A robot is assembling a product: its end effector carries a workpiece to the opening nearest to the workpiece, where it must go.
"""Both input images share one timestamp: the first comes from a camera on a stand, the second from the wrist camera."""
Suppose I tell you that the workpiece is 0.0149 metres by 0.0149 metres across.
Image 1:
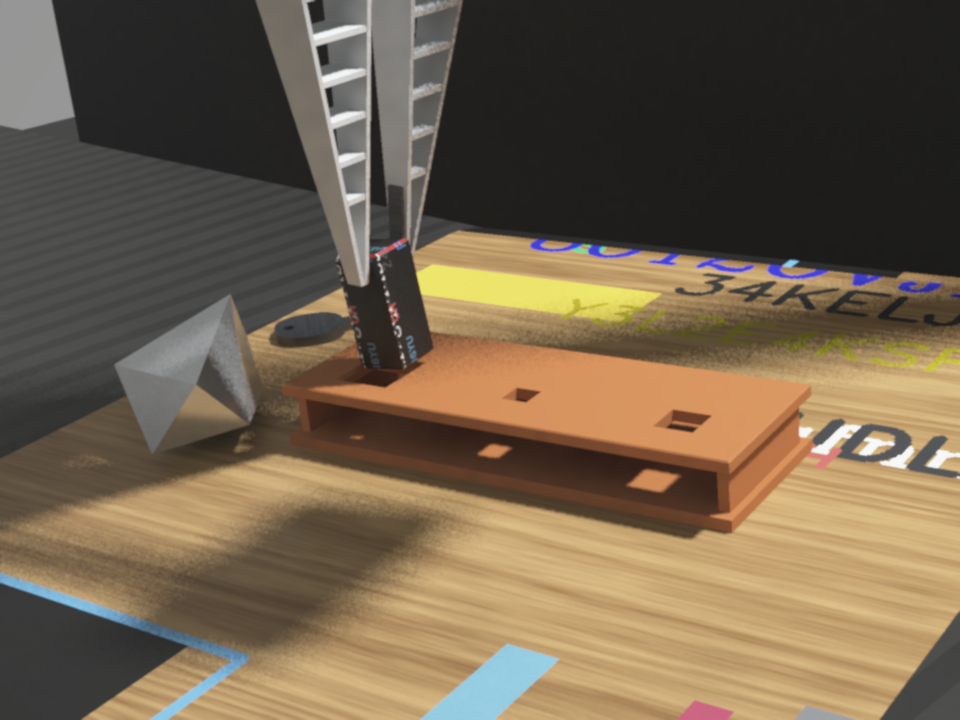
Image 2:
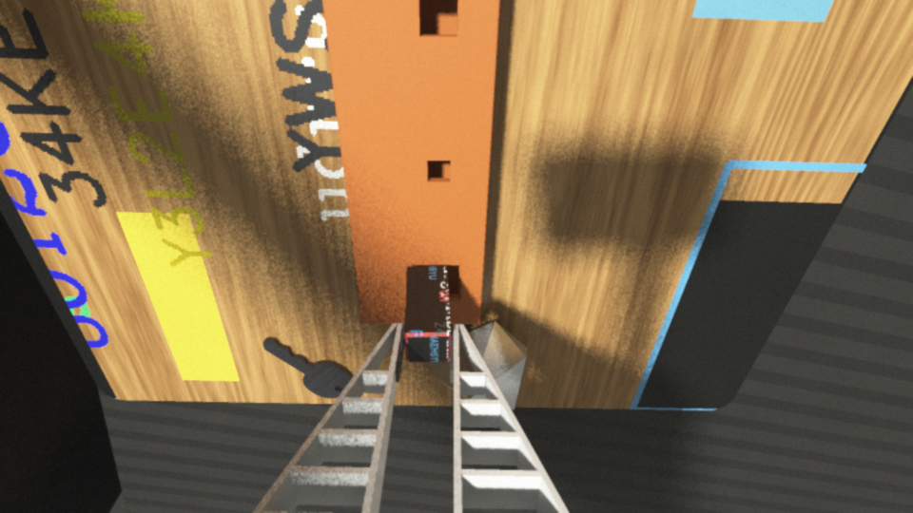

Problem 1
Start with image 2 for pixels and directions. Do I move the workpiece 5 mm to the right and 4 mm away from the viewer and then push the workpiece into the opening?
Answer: No. Swing the workpiece's tail end 6 degrees toward the viewer, pivoting on its tip. Then make that move, and push it straight in.
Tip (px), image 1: (398, 360)
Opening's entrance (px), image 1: (378, 372)
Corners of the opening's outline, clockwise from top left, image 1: (340, 378), (373, 358), (417, 365), (384, 386)
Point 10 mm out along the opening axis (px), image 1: (374, 339)
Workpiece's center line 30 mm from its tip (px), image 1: (374, 259)
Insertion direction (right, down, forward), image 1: [0.10, 0.93, 0.36]
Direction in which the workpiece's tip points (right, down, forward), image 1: [0.21, 0.92, 0.33]
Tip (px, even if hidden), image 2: (427, 279)
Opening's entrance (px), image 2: (439, 283)
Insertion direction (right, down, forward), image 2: [0.00, -0.55, 0.84]
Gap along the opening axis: 2 mm
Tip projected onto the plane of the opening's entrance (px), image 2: (427, 275)
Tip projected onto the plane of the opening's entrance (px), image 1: (399, 368)
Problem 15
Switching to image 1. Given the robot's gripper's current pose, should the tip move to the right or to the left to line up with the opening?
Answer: Left
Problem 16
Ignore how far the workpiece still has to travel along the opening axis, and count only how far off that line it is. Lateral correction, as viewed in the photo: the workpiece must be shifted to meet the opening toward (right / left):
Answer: Left
